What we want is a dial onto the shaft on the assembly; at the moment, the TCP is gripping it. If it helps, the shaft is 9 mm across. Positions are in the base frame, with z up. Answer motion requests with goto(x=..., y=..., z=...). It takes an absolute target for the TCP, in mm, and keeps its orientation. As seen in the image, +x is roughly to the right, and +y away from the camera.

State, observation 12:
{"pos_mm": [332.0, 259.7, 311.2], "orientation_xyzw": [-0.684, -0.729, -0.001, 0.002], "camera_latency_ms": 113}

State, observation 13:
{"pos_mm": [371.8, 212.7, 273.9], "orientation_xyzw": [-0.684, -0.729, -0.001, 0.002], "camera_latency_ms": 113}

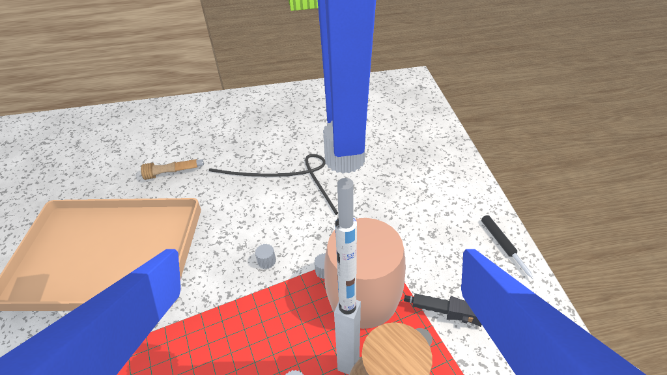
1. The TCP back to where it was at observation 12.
goto(x=332.0, y=259.7, z=311.2)
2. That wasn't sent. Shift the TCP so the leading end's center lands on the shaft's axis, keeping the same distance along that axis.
goto(x=371.4, y=208.3, z=273.9)
